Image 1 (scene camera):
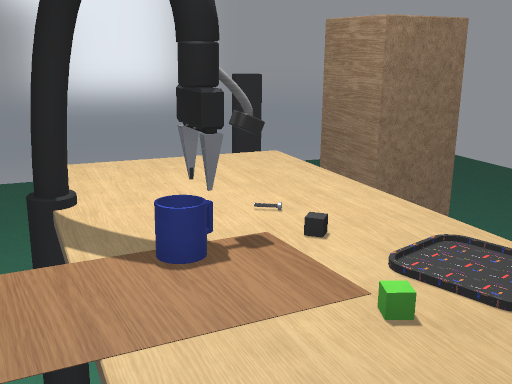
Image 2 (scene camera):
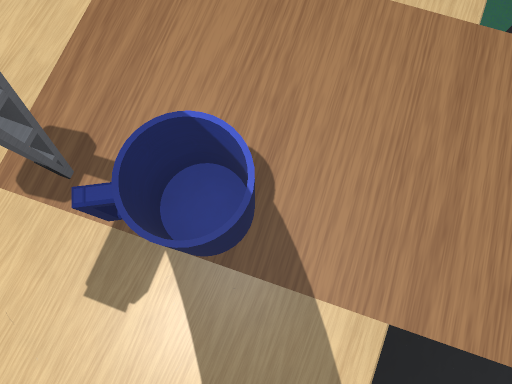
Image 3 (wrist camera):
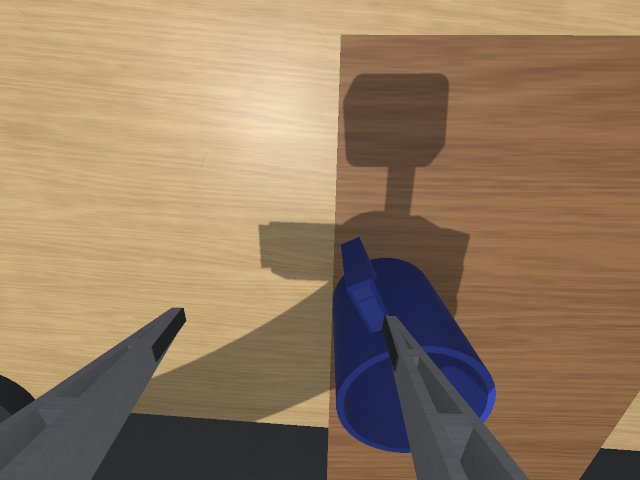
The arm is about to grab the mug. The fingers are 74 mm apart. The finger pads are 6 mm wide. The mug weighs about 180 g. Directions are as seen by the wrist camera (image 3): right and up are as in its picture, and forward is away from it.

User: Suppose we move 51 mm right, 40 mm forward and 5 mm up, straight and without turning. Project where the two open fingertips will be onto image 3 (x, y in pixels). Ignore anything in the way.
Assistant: [320, 284] and [463, 290]

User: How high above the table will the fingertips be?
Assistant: 47 mm

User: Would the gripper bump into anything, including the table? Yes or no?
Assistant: No
